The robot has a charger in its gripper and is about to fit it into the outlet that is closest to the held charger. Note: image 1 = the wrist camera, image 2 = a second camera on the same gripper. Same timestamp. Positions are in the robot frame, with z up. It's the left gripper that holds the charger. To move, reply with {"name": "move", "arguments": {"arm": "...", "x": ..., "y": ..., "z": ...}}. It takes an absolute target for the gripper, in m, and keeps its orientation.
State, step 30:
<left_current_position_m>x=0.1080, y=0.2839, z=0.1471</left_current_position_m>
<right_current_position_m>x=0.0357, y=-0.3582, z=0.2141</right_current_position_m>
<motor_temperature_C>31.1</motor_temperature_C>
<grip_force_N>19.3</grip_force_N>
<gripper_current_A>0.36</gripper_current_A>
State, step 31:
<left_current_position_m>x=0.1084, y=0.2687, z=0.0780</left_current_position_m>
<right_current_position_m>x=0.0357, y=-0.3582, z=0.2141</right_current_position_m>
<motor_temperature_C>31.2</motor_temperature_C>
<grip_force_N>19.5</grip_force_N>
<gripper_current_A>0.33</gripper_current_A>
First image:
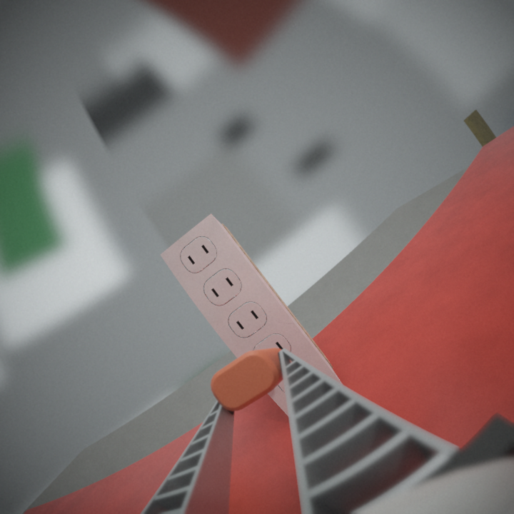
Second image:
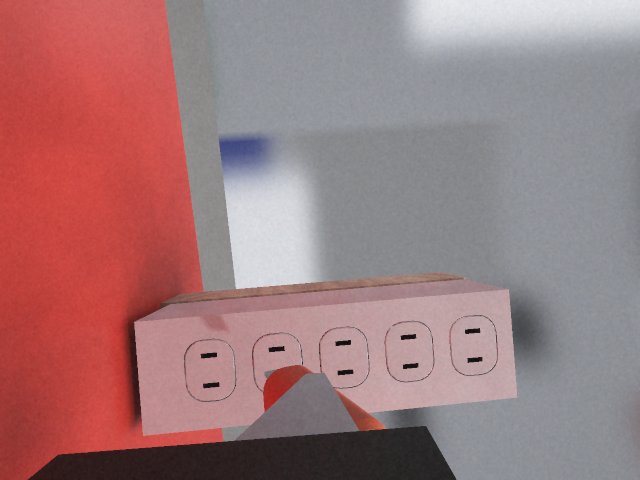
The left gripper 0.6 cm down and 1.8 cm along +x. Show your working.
Now at x=0.1084, y=0.2687, z=0.0780
Move by x=0.0180, y=0.0000, z=-0.0060
x: 0.1084 + 0.0180 = 0.1264
y: 0.2687 + 0.0000 = 0.2687
z: 0.0780 - 0.0060 = 0.0720
So: {"name": "move", "arguments": {"arm": "left", "x": 0.1264, "y": 0.2687, "z": 0.0720}}
